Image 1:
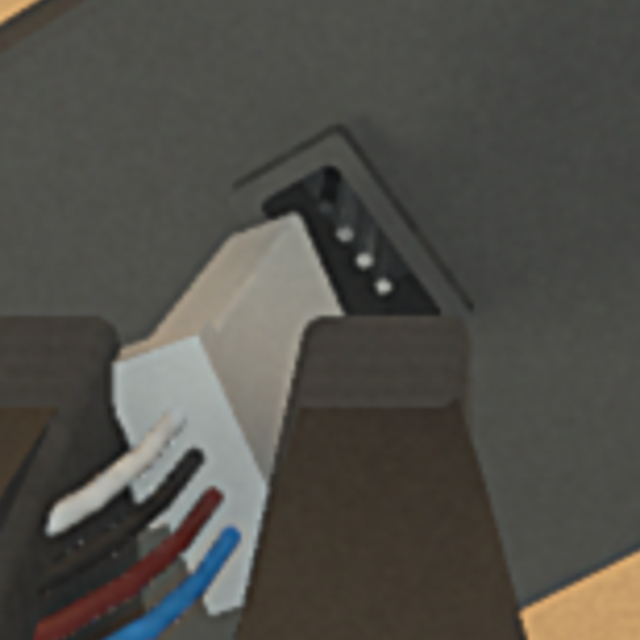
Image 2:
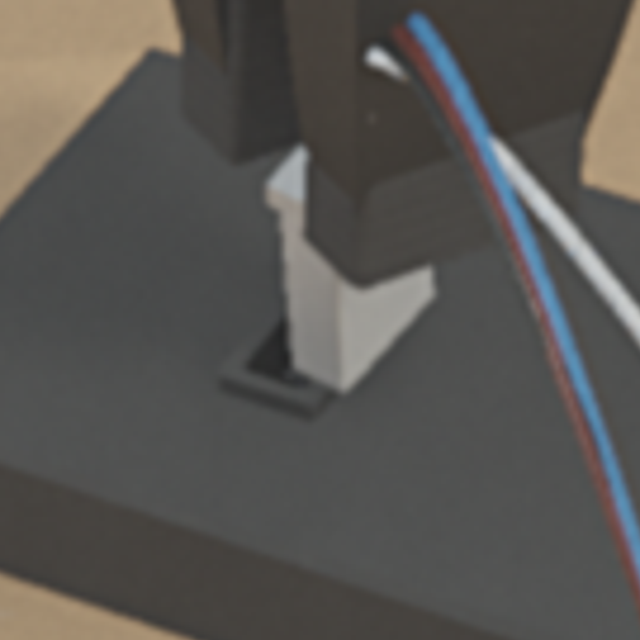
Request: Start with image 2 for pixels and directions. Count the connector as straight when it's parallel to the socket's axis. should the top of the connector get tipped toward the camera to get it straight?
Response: no
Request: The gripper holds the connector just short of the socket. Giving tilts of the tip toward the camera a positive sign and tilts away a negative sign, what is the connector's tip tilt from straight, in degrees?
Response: -10°
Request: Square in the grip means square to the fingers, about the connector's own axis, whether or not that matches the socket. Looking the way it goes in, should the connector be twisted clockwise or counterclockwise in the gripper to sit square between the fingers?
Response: It should be twisted clockwise in the gripper.
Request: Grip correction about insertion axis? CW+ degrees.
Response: +22°
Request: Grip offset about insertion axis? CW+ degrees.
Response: -22°
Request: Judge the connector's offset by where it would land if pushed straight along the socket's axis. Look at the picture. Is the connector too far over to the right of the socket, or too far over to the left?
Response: right
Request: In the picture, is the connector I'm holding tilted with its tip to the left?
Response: No
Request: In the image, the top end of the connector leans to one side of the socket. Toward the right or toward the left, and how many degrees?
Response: Toward the left, 4°
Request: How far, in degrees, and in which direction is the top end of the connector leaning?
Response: 4° to the left
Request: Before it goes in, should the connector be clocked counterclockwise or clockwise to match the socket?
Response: counterclockwise
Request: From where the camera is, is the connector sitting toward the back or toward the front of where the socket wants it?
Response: front
